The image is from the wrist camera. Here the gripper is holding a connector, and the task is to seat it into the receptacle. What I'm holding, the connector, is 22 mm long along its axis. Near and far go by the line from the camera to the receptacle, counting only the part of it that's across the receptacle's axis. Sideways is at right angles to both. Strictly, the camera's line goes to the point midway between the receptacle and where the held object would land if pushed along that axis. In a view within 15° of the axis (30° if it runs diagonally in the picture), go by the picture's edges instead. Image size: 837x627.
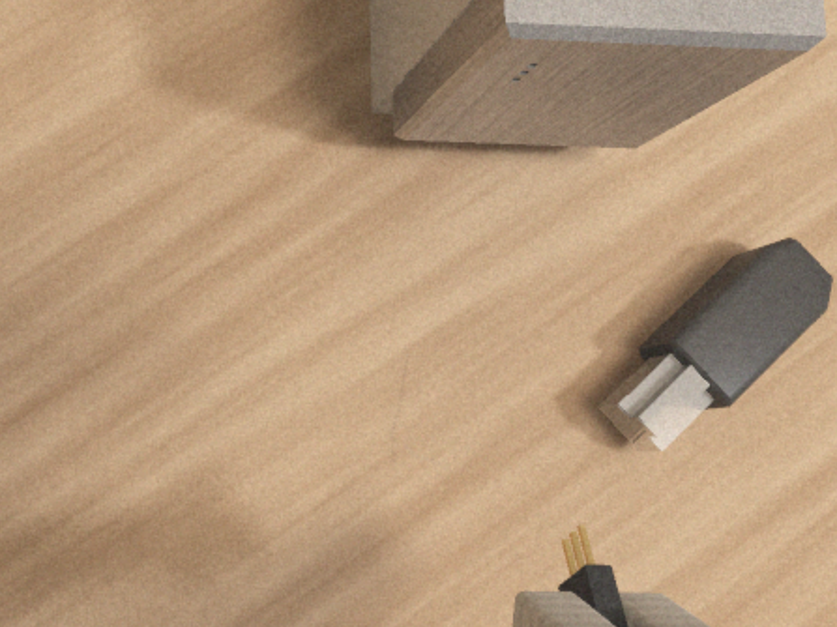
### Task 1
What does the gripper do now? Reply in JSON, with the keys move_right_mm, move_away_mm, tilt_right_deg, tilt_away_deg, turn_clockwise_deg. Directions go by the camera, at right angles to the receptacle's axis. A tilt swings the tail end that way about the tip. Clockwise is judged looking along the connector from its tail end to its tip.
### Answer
{"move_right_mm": -3.7, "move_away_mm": 5.0, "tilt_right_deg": -10, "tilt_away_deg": 23, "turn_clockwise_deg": 3}
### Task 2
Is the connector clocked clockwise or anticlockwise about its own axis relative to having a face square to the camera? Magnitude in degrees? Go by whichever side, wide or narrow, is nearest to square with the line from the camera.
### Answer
clockwise, 28°
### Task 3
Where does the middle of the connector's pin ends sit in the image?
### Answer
[572, 532]
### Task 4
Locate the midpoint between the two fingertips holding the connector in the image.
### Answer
[586, 622]
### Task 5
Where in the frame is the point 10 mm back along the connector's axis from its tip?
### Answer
[590, 602]
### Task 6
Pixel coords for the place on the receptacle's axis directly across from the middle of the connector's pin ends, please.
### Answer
[543, 530]
